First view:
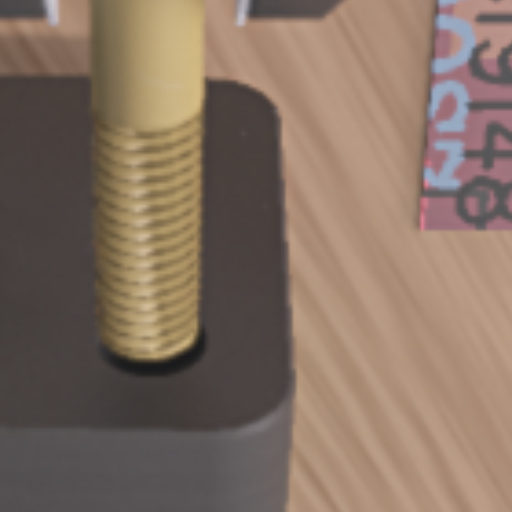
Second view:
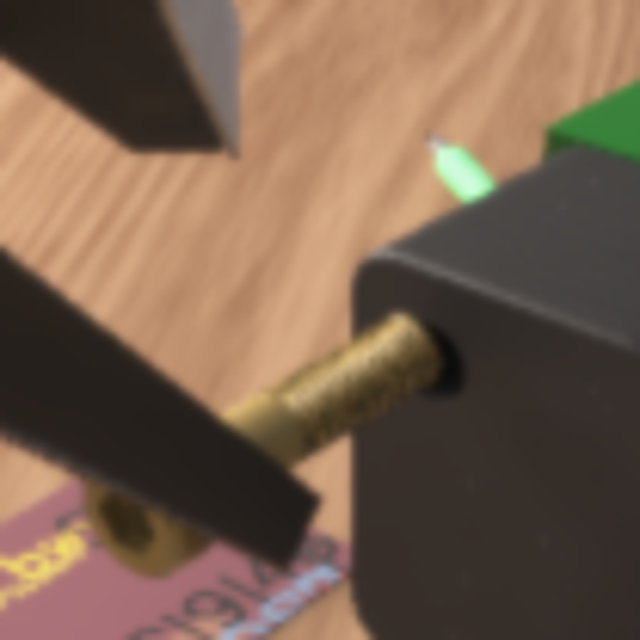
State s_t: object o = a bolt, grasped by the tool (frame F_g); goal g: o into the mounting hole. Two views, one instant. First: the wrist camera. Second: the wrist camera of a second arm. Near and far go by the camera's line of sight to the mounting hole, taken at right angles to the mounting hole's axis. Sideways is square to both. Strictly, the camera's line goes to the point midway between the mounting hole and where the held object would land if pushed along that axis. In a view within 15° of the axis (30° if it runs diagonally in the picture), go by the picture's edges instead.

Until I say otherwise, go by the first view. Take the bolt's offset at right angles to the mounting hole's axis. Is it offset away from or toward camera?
Toward
